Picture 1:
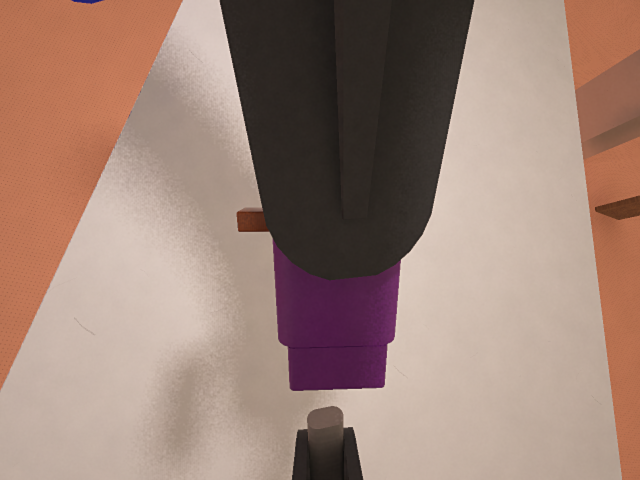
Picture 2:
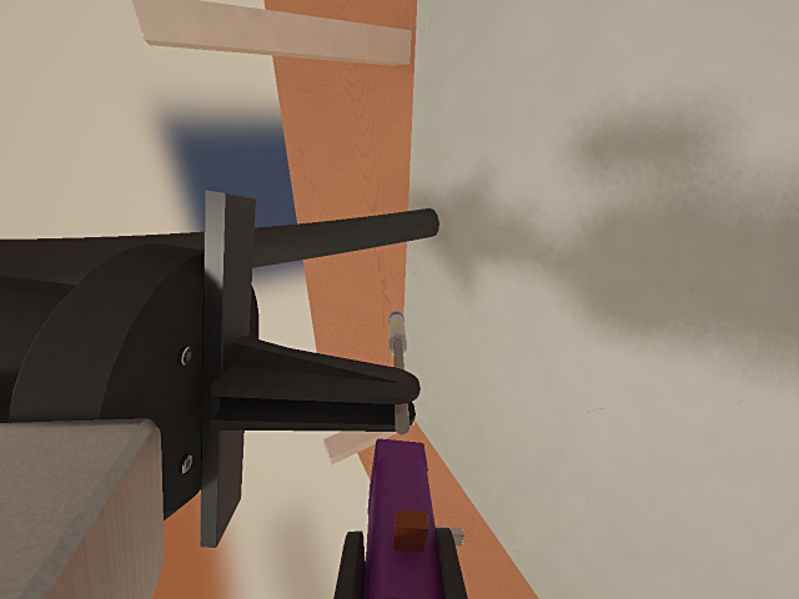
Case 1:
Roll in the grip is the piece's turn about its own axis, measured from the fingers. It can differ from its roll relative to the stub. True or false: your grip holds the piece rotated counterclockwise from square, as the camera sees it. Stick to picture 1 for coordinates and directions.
False

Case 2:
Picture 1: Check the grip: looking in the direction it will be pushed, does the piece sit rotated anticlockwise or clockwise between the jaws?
It sits rotated clockwise between the jaws.

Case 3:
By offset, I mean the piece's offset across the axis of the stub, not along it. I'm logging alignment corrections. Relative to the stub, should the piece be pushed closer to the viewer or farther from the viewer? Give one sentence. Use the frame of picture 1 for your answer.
It should be pushed farther from the viewer.

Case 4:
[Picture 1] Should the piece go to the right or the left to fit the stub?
It should go to the left.

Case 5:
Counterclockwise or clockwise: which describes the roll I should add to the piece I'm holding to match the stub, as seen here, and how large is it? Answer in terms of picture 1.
Counterclockwise, 9.1°.

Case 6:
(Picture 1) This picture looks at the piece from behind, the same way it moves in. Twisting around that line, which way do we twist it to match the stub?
Counterclockwise.
